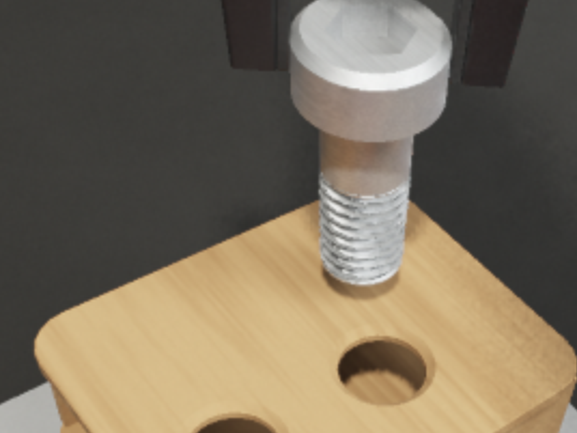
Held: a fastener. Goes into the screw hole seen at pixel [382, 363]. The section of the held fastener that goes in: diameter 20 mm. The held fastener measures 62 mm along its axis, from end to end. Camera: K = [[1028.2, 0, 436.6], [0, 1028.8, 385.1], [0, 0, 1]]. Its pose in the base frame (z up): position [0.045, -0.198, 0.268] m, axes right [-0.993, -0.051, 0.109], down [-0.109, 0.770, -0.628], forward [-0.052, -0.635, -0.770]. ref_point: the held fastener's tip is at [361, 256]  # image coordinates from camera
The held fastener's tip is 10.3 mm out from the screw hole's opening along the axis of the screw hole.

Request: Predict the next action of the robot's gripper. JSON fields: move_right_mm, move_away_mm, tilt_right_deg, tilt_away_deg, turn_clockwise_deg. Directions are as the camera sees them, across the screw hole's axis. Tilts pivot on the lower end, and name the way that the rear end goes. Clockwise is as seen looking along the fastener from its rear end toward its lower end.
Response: {"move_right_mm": 7.1, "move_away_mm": -23.7, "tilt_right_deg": 1, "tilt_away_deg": 3, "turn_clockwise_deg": 0}

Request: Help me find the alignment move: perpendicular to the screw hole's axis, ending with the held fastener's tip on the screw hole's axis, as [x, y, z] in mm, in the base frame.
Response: [-7.8, 23.5, 0.0]

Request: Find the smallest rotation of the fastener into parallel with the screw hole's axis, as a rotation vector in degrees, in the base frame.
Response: [3, -1, 0]

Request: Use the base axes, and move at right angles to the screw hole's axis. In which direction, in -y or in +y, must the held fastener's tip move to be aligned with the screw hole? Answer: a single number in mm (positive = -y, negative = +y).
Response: -23.5

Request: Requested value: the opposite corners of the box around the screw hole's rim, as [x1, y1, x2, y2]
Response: [337, 330, 427, 399]

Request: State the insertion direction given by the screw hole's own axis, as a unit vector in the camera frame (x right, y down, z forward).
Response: [-0.11, 0.63, 0.77]

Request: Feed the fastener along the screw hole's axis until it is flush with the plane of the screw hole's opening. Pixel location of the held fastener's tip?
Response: [359, 287]

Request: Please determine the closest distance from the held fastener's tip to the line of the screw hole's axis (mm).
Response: 24.8 mm
